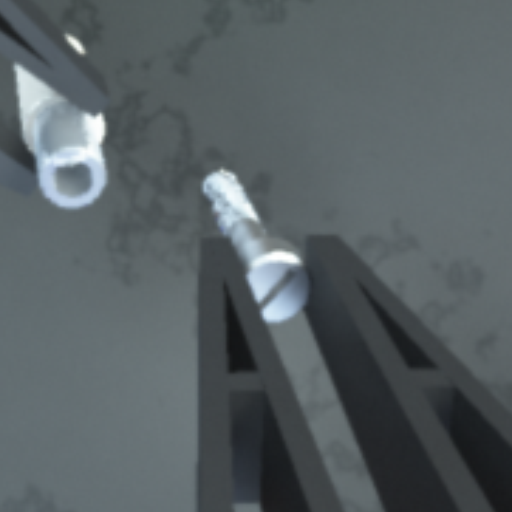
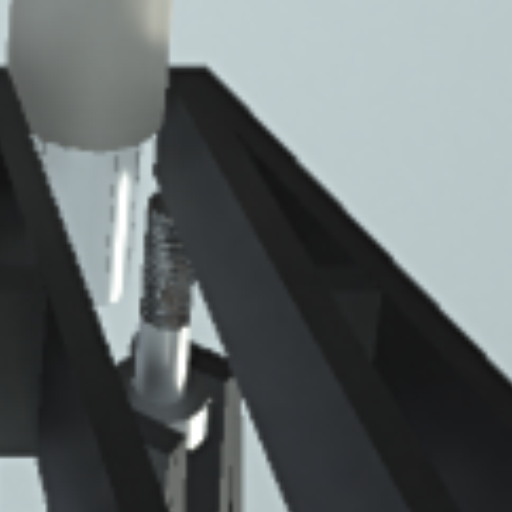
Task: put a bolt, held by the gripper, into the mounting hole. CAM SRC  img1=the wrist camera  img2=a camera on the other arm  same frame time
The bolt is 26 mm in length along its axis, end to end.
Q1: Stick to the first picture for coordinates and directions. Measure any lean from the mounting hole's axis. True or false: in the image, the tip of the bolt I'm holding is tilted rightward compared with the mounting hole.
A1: False
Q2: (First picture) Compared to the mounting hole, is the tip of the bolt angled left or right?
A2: Left.
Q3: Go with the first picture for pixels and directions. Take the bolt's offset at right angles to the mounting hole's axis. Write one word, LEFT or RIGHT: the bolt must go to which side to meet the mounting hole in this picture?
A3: LEFT
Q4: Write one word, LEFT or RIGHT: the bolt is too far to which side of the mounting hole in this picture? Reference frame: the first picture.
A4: RIGHT
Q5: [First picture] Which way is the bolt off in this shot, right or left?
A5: It's off to the right.
